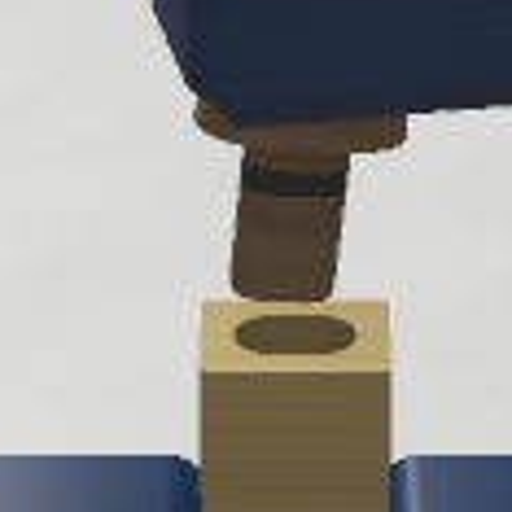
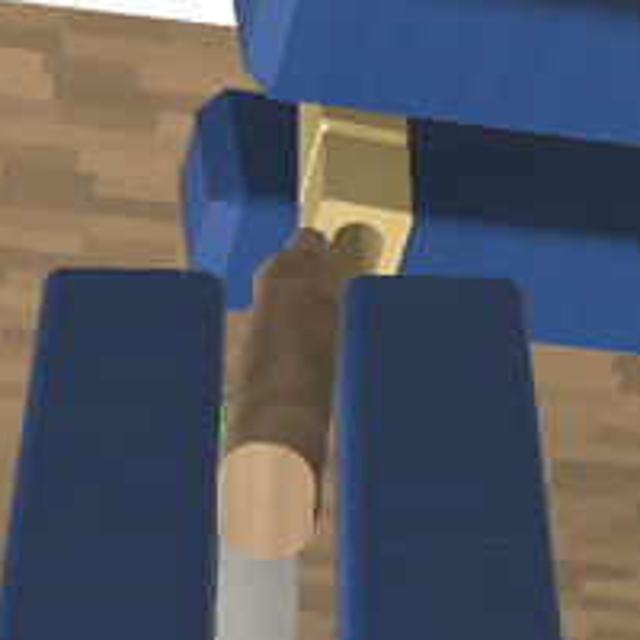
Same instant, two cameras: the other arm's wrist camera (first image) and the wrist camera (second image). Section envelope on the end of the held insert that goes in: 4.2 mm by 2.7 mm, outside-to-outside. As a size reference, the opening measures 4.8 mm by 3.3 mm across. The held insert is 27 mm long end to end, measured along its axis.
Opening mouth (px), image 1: (295, 334)
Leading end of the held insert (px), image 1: (281, 290)
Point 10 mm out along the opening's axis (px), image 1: (296, 94)
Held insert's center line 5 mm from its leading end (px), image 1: (295, 168)
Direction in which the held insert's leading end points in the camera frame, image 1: [-0.11, 0.91, 0.41]
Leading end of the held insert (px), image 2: (308, 255)
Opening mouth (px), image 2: (354, 252)
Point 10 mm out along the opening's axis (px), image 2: (356, 351)
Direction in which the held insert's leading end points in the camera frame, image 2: [0.10, -0.50, 0.86]
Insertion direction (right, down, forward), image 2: [0.02, -0.61, 0.79]
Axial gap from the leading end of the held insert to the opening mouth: 0.4 mm
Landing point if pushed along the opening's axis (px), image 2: (308, 251)
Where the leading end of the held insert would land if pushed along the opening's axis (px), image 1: (281, 300)

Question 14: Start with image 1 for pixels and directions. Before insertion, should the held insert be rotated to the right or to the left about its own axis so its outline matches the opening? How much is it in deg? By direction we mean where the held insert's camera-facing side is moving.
Left, 11.4 deg

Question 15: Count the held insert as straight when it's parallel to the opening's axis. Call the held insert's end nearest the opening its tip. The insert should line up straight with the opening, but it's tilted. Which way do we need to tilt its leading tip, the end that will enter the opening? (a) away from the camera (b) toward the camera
a

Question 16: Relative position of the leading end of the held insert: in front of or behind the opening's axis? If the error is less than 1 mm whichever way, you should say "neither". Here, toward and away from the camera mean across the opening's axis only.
Behind

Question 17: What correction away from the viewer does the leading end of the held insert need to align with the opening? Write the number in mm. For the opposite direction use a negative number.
-2.9

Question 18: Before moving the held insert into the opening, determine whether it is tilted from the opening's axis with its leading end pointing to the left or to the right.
Left

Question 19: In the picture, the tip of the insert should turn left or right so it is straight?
right

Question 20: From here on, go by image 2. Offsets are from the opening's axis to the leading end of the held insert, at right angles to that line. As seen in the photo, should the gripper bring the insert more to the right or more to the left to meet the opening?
It should bring it more to the right.

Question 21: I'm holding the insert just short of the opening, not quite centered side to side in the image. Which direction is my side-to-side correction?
Rightward.
